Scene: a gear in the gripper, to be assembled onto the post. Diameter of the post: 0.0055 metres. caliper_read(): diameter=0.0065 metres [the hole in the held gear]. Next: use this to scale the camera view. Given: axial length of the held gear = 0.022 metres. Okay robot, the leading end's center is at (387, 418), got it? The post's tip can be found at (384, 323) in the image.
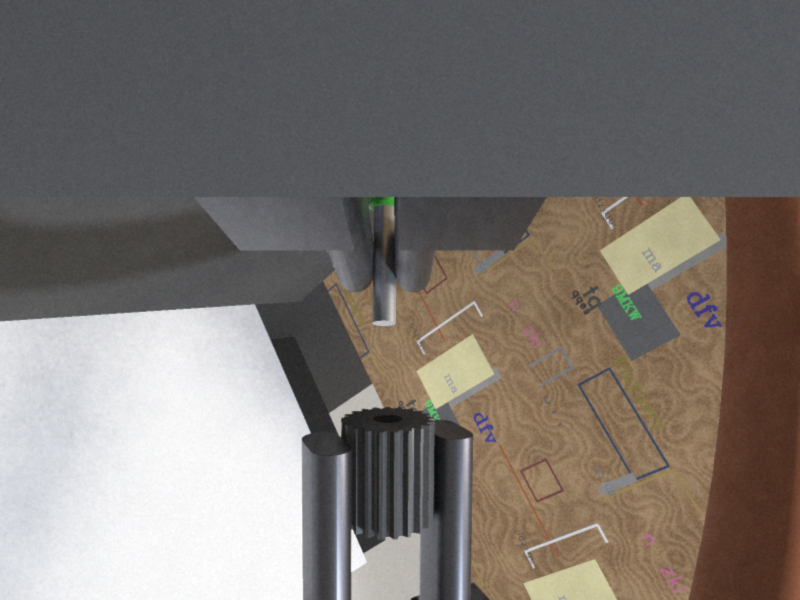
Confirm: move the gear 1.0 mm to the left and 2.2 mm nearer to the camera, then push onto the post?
Not yet. That move goes the wrong way. Tilt the gear's rear end 20° nearer to the camera, pivoting on its leading end. Shift the gear 1.0 mm to the left and 2.2 mm further from the camera. Then slide it straight on.
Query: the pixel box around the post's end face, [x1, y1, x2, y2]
[372, 320, 395, 325]
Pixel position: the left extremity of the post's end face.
(372, 323)
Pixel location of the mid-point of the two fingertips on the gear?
(388, 435)
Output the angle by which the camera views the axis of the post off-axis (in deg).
77
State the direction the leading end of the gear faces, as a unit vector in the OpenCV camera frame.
[0.01, -1.00, -0.08]
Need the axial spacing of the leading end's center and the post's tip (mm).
22.0
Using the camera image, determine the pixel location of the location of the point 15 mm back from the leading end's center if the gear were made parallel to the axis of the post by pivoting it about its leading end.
(387, 490)
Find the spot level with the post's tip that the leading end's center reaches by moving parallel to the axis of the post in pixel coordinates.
(388, 321)
